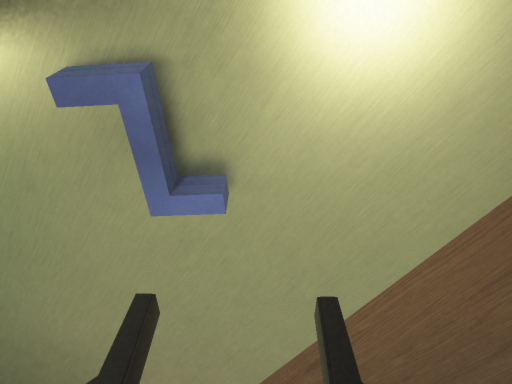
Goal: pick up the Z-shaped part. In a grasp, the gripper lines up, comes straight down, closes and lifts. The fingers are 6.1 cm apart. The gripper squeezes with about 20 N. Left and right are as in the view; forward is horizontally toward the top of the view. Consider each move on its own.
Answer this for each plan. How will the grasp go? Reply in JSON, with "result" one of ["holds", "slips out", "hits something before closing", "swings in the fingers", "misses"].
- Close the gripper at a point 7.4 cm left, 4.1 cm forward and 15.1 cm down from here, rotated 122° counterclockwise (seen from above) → {"result": "slips out"}
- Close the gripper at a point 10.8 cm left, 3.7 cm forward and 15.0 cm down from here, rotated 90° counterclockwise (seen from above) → {"result": "holds"}
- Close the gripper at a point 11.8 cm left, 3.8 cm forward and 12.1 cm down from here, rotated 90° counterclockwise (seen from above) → {"result": "misses"}
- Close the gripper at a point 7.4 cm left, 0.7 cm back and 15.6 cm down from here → {"result": "holds"}
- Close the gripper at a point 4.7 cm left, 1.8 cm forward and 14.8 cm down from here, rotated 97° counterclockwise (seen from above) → {"result": "misses"}
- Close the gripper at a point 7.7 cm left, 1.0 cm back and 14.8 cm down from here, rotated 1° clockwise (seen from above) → {"result": "holds"}
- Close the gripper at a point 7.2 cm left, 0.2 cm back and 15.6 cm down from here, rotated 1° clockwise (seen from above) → {"result": "holds"}
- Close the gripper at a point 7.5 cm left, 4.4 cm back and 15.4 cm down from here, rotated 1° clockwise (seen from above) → {"result": "hits something before closing"}
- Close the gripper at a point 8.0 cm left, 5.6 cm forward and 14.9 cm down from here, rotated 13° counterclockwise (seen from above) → {"result": "hits something before closing"}
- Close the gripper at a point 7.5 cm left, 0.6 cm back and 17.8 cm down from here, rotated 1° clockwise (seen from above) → {"result": "hits something before closing"}
